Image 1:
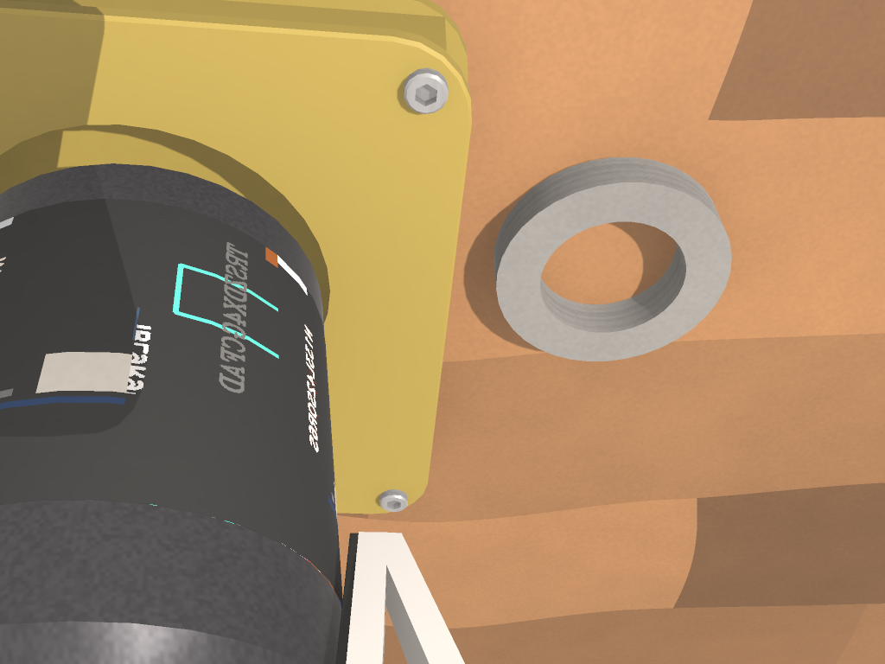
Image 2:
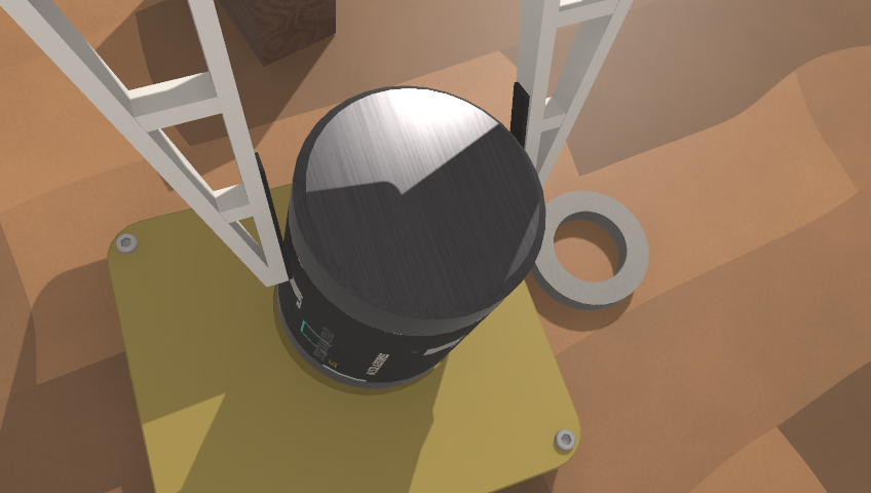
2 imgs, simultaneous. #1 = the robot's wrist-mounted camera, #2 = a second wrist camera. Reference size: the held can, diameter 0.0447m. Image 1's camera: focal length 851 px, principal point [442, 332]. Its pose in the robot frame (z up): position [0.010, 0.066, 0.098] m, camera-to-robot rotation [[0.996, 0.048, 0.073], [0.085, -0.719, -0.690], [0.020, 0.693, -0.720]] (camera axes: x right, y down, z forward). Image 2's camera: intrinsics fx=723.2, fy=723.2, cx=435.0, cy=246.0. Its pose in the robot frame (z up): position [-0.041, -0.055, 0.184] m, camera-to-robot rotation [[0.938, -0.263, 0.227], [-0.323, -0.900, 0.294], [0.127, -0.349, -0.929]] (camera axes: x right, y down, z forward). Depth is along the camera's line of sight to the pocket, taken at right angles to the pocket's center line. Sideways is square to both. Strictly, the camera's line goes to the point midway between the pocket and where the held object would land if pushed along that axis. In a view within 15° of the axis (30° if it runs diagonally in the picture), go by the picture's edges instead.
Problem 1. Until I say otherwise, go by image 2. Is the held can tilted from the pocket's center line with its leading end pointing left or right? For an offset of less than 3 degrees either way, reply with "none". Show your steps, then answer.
Leading end at [371, 298]
50 mm back along its center line: [417, 208]
If it were straight, that would be at [384, 217]
The difference has a component of 31.6 px right
At about 5.64 px/mm, that's 31.6 / 5.64 = 5.6 mm
Its tail end leans asin(5.6 / 50) = 6° that way, so its leading end points left
=> Left

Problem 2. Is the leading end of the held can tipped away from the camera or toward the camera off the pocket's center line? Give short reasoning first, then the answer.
If it were straight, the held can would be seen about 17° from end-on
It's seen about 21° from end-on
Its tail end leans 21 - 17 = 4° away from the camera, so its leading end points toward the camera
=> Toward

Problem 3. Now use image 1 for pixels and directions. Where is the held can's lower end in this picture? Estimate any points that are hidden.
[146, 303]

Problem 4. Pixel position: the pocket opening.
[151, 282]

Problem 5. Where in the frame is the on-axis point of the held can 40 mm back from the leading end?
[104, 585]

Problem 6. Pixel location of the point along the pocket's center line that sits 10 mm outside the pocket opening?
[133, 335]

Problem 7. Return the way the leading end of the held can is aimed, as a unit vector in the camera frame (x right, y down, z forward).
[-0.14, -0.69, 0.71]

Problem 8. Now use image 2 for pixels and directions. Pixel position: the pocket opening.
[369, 299]

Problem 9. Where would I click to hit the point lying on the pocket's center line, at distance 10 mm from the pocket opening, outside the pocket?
[371, 287]

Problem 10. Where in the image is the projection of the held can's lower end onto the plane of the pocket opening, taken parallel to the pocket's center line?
[370, 302]

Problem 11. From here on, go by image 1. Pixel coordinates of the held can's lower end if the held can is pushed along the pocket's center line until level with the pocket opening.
[152, 285]
